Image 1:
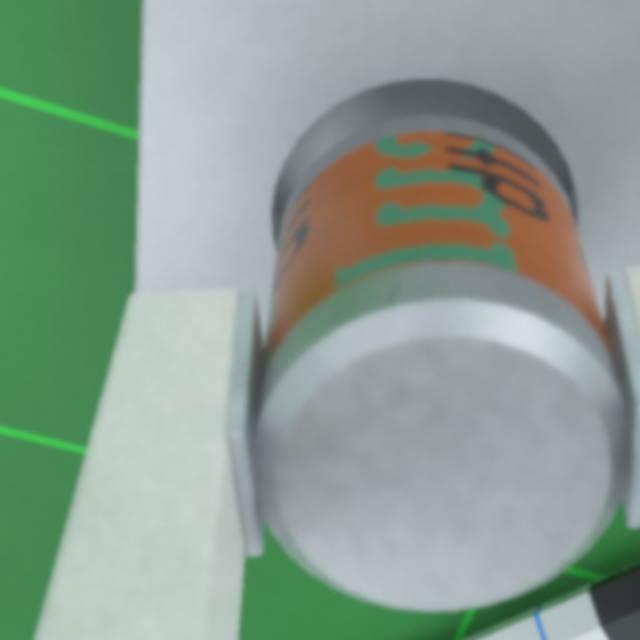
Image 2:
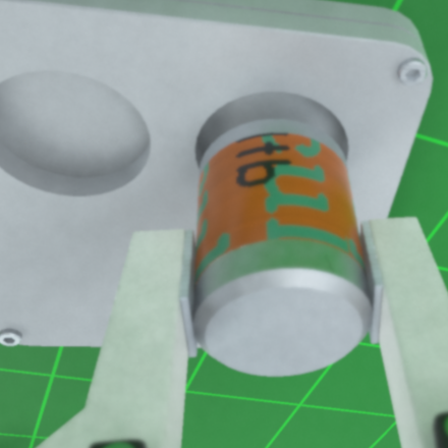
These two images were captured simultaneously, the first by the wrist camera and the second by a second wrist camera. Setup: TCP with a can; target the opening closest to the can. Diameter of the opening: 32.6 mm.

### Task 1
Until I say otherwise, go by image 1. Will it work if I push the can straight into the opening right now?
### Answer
Yes. It's lined up and straight, so guide it straight in.
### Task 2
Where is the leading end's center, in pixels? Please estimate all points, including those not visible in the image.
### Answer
[428, 244]
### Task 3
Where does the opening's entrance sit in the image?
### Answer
[426, 222]
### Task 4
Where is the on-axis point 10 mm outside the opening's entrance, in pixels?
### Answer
[430, 266]
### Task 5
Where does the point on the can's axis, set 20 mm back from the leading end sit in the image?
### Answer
[436, 344]
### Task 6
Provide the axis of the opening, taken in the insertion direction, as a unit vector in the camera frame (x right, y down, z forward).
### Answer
[-0.13, -0.46, 0.88]
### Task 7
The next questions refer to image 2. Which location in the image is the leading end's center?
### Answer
[273, 170]
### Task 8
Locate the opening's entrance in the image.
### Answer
[273, 153]
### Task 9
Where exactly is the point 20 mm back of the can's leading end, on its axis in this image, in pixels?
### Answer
[278, 242]
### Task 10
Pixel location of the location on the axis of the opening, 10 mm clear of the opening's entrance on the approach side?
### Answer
[275, 186]
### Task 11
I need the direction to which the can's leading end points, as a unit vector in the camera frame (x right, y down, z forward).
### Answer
[-0.12, -0.72, 0.68]
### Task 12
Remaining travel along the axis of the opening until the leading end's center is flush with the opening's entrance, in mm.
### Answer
5.2 mm
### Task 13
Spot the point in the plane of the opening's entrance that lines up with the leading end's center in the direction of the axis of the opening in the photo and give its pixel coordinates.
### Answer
[272, 153]
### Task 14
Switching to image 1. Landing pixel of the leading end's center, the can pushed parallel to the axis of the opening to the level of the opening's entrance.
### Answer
[427, 222]
